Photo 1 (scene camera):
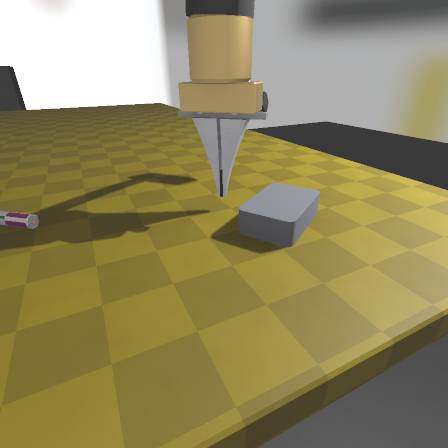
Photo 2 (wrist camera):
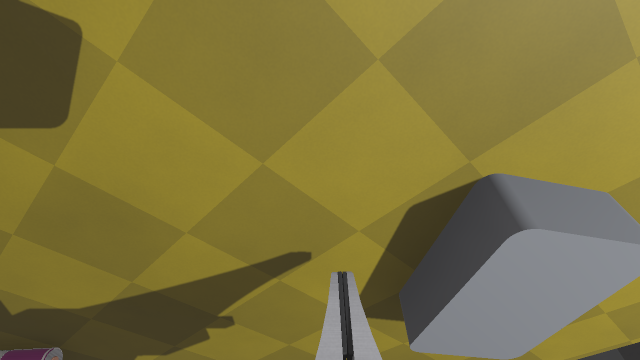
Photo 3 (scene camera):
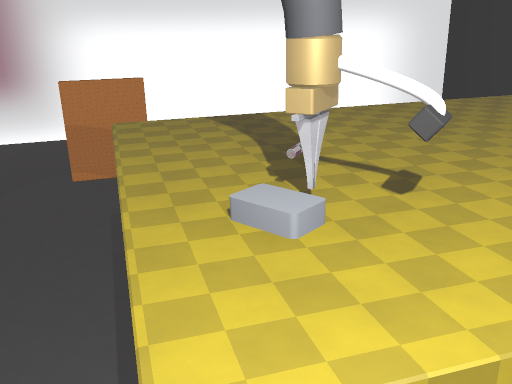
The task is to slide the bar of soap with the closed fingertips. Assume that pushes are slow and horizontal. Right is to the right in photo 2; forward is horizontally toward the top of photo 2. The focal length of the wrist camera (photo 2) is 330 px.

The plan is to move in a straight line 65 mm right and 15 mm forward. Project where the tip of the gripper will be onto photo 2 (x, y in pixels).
(530, 249)

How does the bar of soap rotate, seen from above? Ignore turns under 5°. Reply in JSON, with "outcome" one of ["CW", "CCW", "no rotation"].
{"outcome": "CW"}

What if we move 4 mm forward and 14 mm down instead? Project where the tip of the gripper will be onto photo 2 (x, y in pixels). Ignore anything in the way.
(339, 238)

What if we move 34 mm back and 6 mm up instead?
(339, 332)
